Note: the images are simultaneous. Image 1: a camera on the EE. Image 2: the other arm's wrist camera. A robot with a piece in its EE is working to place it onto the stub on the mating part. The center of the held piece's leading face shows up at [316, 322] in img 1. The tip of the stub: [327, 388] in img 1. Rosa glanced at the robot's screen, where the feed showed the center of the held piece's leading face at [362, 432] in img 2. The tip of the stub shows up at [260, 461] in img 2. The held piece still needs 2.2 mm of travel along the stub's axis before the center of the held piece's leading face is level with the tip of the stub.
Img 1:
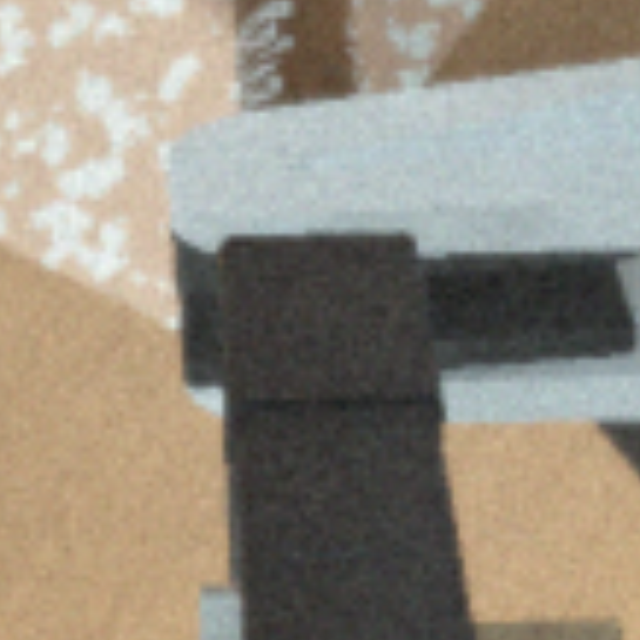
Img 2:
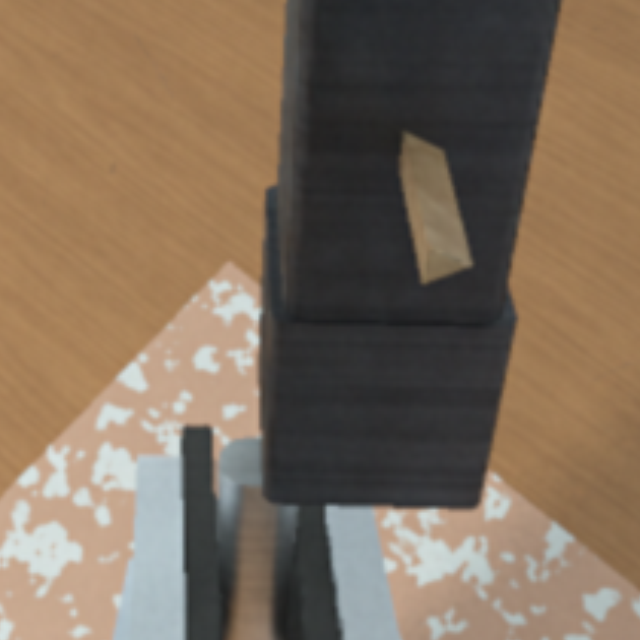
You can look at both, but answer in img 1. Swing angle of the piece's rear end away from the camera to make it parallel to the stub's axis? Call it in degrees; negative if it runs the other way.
-1
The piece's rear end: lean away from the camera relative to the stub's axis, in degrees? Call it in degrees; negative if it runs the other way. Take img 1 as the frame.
+1
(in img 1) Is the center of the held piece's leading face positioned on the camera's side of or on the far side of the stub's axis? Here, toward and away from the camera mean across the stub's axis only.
camera's side
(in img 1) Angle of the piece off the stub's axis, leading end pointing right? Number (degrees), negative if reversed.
-1
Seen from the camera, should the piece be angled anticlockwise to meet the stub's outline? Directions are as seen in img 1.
Yes
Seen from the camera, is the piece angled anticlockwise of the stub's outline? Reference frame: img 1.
No
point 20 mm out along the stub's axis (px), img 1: [347, 603]
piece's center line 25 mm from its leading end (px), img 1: [346, 607]
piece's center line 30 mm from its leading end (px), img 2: [405, 52]
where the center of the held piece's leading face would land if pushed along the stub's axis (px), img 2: [359, 454]
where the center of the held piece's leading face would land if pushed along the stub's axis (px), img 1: [314, 301]
